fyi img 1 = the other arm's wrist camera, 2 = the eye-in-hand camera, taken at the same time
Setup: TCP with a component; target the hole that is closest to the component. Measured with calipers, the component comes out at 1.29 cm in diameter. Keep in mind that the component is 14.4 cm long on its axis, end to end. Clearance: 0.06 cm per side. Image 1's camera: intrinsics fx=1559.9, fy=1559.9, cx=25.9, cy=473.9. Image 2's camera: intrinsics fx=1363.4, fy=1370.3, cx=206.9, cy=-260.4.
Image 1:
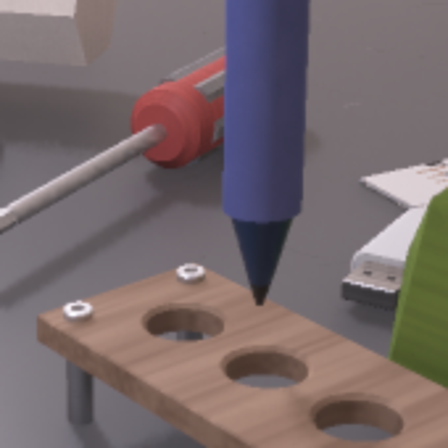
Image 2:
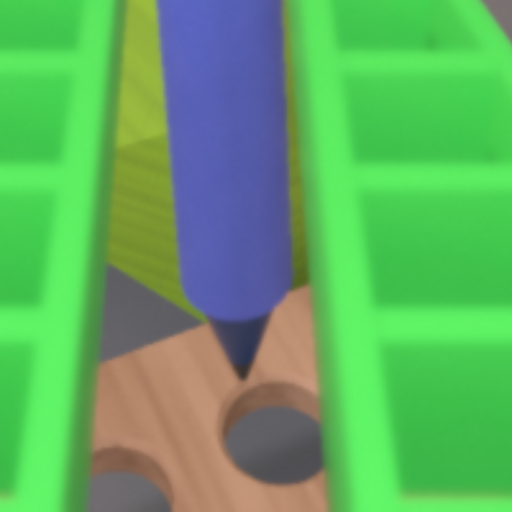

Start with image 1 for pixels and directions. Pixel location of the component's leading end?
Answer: x=259, y=304
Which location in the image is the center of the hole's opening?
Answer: x=266, y=366
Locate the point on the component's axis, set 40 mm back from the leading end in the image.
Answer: x=266, y=68
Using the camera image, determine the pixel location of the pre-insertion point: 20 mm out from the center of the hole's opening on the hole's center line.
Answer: x=271, y=257
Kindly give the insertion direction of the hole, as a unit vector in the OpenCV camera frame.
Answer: [0.04, 0.85, 0.52]
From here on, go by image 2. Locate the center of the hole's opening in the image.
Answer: x=280, y=426
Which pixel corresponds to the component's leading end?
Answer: x=242, y=376
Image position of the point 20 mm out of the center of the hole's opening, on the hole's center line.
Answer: x=284, y=311
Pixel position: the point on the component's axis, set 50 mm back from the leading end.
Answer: x=222, y=44
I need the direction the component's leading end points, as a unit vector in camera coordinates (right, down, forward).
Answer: [0.05, 0.89, 0.45]
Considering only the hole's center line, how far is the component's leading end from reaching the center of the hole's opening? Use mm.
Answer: 9.4 mm
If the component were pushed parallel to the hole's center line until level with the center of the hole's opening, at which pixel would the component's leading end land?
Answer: x=242, y=428
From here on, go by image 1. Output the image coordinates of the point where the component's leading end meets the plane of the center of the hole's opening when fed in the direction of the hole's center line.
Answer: x=257, y=353
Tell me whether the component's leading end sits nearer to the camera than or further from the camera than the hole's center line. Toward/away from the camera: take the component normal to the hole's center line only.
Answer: Further
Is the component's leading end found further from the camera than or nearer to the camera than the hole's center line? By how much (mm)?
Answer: Further, 4.4 mm
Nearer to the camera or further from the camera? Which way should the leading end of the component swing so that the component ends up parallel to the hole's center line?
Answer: Further
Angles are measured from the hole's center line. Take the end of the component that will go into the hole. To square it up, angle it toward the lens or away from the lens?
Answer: Away from the lens
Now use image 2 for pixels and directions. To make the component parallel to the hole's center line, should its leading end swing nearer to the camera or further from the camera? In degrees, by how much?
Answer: 0°
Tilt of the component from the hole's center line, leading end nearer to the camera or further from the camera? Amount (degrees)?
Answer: 0°
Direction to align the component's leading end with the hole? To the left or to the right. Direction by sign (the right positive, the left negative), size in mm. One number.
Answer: 4.7
